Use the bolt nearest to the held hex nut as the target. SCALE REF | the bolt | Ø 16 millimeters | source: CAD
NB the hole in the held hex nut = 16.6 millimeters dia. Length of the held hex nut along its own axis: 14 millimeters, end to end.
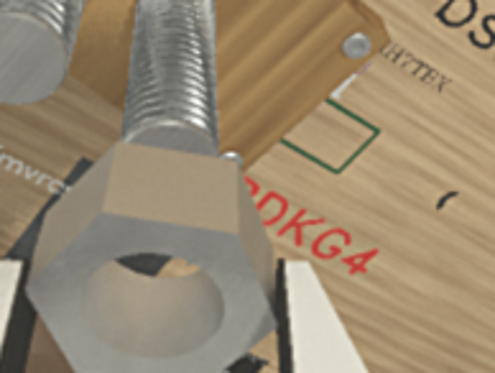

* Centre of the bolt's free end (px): [168, 163]
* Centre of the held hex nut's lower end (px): [161, 229]
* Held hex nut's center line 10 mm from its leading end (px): [154, 285]
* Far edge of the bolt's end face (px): [166, 199]
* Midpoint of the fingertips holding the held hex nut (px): [155, 280]
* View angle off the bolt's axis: 39°
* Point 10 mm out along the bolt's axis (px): [166, 207]
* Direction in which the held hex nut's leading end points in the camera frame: [0.02, -0.51, 0.86]
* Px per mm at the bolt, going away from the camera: 5.1
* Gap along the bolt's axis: 20.6 mm
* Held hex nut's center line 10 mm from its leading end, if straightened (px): [158, 288]
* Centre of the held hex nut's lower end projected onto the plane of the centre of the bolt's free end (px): [166, 134]
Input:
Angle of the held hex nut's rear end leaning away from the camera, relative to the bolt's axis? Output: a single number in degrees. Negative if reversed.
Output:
-2
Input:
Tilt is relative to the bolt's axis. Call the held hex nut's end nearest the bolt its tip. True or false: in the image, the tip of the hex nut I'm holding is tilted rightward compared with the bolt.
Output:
True
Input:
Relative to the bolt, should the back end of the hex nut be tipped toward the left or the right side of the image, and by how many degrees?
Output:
Toward the right side, 2 degrees
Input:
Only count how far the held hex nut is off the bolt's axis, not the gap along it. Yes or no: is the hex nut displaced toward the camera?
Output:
Yes
